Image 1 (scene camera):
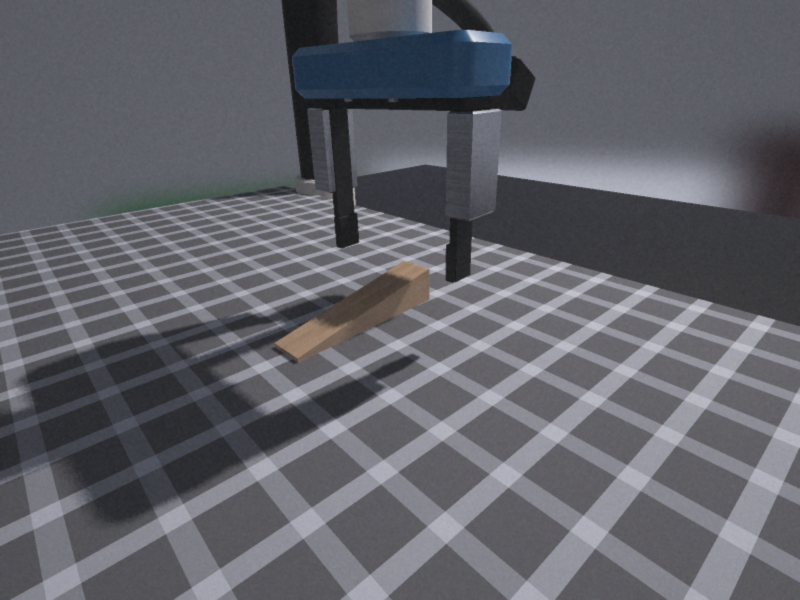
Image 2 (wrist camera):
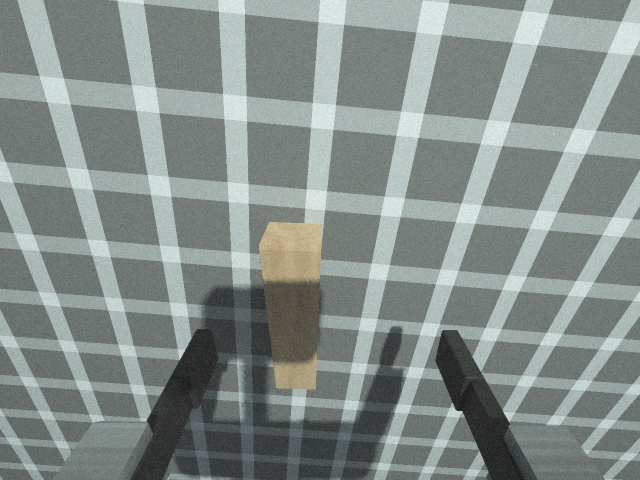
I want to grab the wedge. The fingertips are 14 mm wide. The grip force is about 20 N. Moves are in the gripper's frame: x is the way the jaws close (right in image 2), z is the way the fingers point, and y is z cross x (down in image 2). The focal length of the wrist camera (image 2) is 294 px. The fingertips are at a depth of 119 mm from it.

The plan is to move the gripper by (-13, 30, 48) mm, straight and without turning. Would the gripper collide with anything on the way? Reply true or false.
true
